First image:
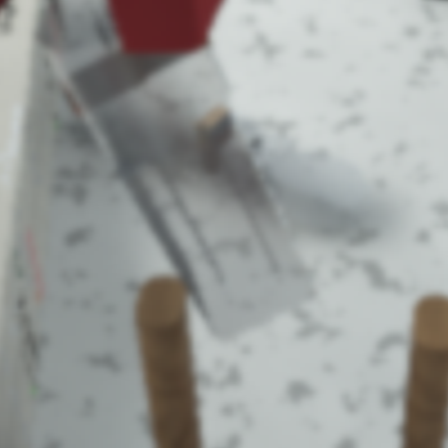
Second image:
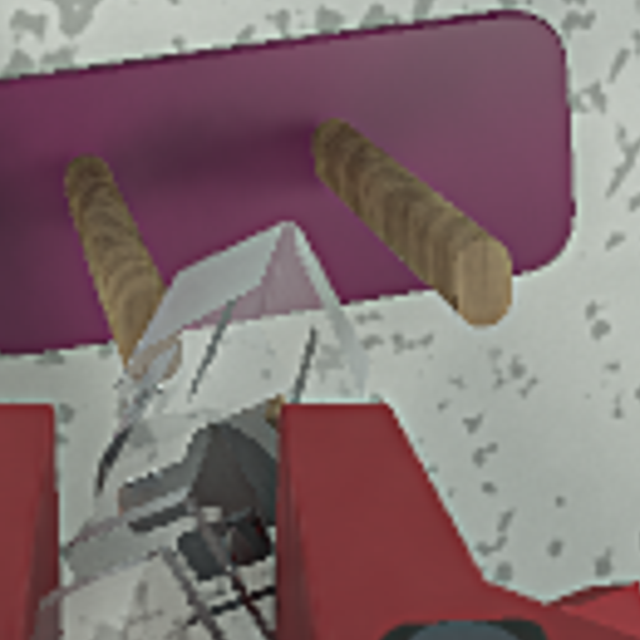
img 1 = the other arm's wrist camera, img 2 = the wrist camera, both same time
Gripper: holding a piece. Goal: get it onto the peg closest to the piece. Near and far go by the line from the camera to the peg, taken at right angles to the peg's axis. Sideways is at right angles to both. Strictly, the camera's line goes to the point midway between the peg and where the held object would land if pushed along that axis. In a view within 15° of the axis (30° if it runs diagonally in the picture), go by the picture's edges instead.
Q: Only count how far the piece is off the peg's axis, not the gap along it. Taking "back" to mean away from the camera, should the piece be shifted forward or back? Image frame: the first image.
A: back
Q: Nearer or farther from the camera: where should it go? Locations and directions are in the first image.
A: farther
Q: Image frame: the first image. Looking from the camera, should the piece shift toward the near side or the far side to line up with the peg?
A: Far side
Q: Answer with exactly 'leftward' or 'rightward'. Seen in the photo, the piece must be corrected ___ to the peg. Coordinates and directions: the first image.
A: leftward
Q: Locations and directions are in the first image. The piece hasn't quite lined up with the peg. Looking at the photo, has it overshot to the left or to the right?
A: It has overshot to the right.
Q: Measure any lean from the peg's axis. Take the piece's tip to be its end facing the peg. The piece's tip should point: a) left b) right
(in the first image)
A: a
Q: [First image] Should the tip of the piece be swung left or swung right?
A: It should be swung left.
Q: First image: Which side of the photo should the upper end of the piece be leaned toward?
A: The right.
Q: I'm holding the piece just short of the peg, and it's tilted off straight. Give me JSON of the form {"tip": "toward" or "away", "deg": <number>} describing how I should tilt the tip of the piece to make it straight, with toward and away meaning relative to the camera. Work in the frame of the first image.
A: {"tip": "away", "deg": 4}
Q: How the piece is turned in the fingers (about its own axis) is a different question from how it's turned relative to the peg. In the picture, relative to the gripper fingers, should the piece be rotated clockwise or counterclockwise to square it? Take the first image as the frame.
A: It should be rotated clockwise.
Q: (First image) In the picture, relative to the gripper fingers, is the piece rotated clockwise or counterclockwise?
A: It's rotated counterclockwise.
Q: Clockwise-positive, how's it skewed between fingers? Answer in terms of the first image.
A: -29°
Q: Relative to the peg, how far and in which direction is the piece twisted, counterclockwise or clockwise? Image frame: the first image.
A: It's twisted 23° counterclockwise.
